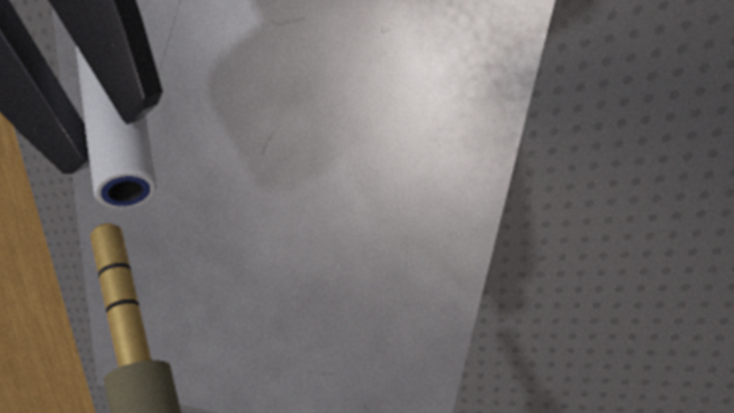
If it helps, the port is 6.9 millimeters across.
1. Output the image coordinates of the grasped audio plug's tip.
(105, 229)

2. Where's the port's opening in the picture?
(125, 191)

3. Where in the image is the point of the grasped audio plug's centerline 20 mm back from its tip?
(126, 323)

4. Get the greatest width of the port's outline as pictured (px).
36

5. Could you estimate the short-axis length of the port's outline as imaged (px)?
21

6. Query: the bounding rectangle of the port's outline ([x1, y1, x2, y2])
[107, 180, 143, 202]

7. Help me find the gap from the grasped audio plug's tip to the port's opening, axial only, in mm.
5.0

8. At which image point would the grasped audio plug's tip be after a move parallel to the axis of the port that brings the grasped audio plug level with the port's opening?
(102, 206)

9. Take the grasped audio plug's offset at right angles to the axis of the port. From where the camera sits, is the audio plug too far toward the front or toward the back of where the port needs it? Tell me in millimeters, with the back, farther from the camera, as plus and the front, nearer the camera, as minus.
+4.1 mm

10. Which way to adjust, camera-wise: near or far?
Near.

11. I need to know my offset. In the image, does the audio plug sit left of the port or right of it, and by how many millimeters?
Left of it, 4.8 mm
